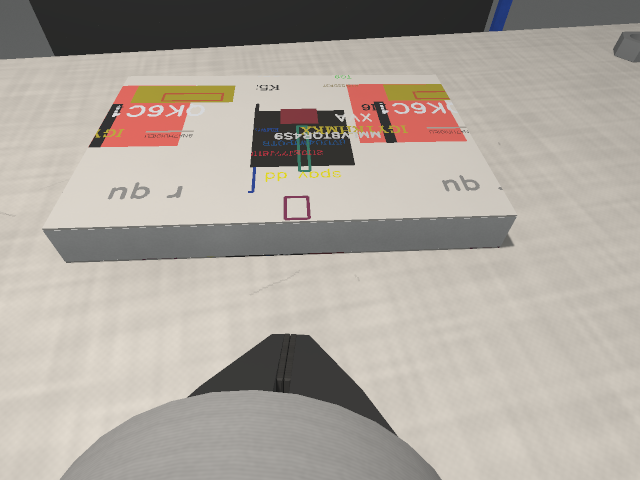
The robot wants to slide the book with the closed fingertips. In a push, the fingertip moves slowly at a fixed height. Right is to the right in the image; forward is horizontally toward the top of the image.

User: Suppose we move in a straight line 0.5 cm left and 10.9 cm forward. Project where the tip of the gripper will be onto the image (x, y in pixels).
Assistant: (292, 155)

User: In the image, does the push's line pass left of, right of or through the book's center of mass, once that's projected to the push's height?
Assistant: Through it

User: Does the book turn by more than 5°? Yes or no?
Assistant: No
